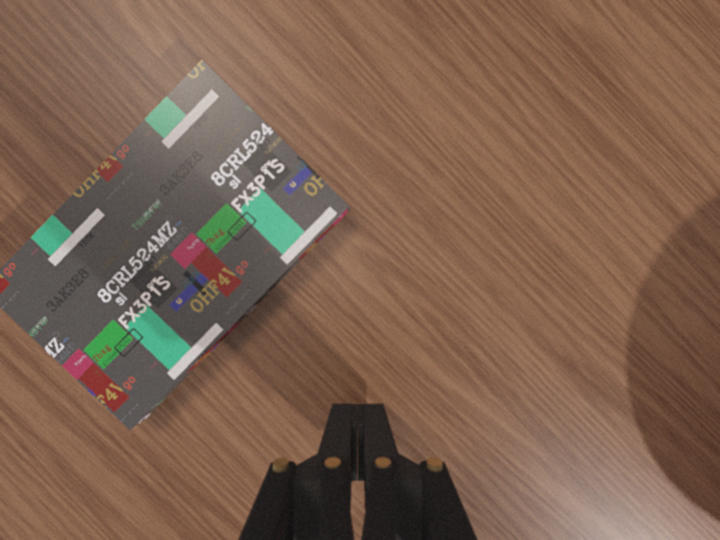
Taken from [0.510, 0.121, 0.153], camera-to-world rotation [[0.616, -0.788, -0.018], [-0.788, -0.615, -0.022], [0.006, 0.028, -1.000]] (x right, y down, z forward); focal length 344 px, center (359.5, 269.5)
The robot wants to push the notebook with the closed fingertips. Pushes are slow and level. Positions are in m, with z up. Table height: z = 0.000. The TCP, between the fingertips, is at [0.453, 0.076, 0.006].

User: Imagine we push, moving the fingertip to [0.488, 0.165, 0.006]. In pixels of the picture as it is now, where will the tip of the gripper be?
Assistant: [244, 235]

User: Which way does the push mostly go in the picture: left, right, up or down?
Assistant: up

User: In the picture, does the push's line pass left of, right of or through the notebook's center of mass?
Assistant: Right of it

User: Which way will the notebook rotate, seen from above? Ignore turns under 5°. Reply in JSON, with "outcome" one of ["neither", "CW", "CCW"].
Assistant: {"outcome": "CCW"}
